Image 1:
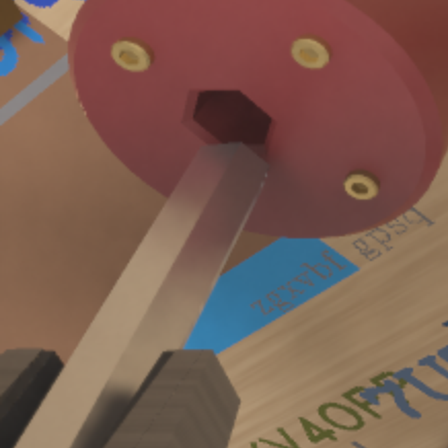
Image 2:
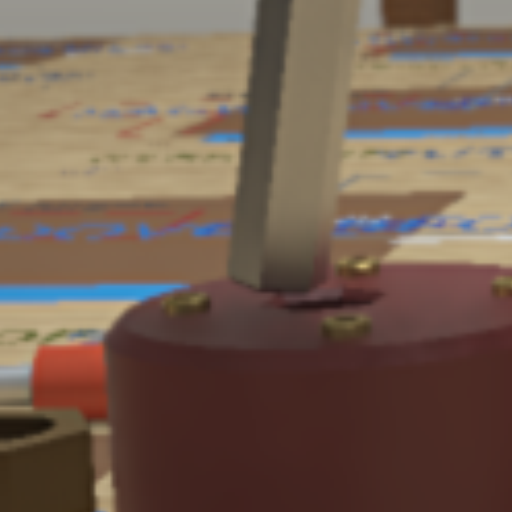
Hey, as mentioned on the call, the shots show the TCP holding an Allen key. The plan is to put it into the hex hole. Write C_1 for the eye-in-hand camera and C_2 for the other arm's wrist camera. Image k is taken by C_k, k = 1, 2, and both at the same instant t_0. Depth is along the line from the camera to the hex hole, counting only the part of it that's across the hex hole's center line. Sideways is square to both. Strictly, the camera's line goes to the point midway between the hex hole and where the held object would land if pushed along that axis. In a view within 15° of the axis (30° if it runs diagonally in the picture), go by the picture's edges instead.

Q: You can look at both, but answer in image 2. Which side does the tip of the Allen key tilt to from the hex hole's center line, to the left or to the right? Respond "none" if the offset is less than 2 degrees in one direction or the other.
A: left
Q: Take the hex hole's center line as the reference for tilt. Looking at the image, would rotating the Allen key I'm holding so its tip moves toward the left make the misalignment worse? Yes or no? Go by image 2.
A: Yes
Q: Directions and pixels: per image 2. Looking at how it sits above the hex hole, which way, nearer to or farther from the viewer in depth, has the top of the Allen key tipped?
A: Toward the viewer
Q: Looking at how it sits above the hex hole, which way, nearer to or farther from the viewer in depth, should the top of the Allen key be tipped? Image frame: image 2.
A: Away from the viewer
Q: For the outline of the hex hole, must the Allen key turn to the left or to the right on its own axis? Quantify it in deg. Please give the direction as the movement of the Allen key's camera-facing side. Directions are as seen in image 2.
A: 1 degree right
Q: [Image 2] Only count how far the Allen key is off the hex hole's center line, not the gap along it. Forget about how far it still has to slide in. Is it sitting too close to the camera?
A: Yes
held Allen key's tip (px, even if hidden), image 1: (232, 167)
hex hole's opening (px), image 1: (229, 122)
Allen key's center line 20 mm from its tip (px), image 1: (174, 272)
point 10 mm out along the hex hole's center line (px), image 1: (188, 174)
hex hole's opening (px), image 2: (323, 299)
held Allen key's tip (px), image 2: (276, 283)
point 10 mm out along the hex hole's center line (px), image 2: (318, 198)
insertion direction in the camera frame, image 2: [0.03, 0.99, 0.12]
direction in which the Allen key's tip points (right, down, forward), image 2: [-0.14, 0.98, 0.17]
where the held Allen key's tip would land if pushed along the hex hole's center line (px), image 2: (278, 308)
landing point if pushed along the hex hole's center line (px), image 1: (241, 155)
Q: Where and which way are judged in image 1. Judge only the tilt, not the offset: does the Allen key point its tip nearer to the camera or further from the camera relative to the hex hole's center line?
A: further
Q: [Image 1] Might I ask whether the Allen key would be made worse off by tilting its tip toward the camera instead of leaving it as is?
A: No
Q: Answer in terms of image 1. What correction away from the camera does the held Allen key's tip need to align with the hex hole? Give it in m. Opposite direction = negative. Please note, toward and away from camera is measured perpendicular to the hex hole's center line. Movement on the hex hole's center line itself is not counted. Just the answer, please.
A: -0.004
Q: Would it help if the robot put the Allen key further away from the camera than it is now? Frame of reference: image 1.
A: No
